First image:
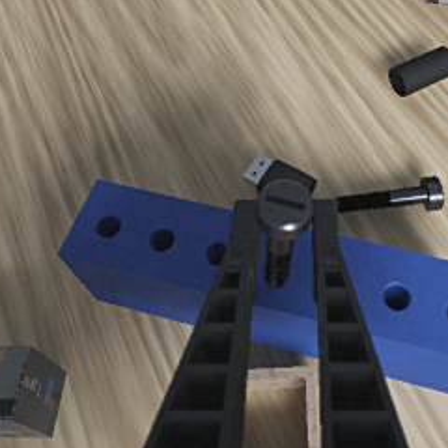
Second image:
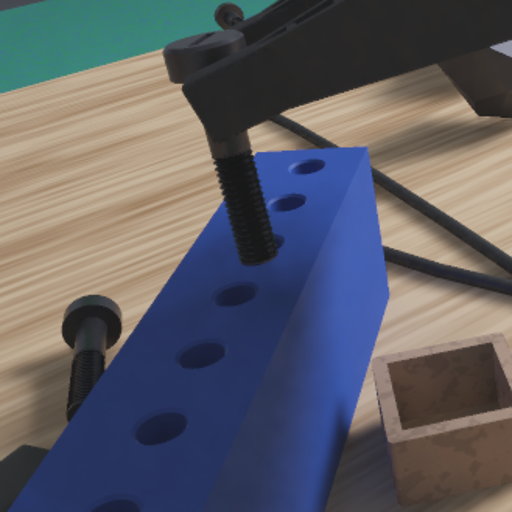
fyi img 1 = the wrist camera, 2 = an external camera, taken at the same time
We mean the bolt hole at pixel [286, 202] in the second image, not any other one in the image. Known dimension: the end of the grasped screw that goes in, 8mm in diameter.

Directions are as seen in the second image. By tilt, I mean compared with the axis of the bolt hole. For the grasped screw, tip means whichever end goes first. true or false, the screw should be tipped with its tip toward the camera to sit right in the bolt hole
false
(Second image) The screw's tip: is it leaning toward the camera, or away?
toward
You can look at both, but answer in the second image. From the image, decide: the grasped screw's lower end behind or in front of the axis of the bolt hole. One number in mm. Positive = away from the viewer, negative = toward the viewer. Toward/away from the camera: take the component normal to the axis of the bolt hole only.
-38.4
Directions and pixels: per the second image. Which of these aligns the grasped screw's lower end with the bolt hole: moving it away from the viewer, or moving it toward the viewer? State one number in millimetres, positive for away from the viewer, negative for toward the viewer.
38.4
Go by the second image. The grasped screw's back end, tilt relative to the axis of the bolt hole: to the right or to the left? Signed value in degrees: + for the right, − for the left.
-3
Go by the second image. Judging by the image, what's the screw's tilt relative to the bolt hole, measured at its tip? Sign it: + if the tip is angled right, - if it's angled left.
3°
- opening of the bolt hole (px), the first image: (396,296)
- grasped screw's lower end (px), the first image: (276,277)
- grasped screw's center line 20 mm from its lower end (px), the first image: (279,248)
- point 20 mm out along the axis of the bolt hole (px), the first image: (404,273)
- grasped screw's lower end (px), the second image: (259,258)
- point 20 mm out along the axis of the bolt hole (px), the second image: (272,125)
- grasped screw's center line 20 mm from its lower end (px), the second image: (235,165)
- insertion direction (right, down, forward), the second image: [0.09, 0.91, 0.39]
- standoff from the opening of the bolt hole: 6.8 mm
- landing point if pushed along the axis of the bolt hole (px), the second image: (265,286)
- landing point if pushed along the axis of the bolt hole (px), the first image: (277,284)
